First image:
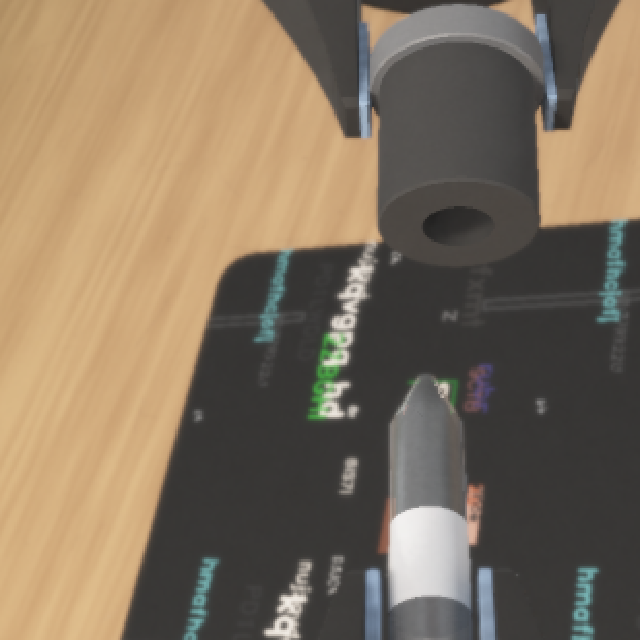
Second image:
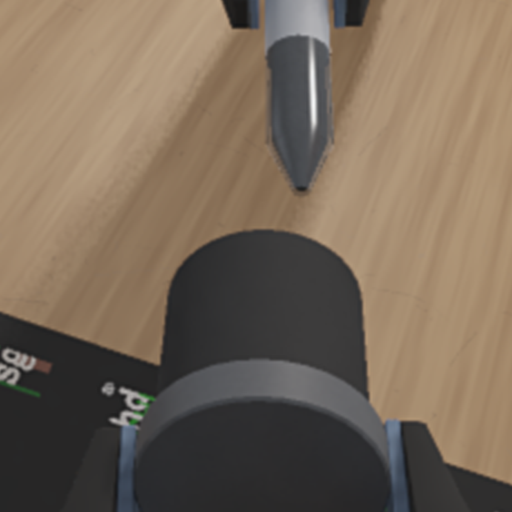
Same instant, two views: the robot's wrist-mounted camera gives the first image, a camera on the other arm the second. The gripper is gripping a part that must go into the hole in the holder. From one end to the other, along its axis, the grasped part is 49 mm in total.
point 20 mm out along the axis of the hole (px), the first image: (460, 356)
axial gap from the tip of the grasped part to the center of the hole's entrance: 23.0 mm
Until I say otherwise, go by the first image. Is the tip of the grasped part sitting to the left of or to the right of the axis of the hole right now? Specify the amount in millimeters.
left, 4.5 mm
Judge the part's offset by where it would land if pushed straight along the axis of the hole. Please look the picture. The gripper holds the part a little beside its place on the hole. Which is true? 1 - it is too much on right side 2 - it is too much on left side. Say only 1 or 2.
2
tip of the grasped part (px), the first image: (426, 379)
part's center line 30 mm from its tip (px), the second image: (296, 26)
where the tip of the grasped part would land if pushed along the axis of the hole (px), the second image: (303, 307)
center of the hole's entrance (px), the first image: (458, 226)
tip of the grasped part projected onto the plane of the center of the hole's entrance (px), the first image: (425, 229)
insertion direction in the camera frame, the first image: [0.01, -0.92, 0.39]
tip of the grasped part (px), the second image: (301, 191)
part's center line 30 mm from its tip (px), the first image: (429, 573)
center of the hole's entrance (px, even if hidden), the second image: (264, 303)
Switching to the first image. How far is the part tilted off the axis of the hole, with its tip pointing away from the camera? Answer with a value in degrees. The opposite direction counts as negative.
16.7
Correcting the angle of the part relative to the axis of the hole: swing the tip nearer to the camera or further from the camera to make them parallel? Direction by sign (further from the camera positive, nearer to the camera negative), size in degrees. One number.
-16.7
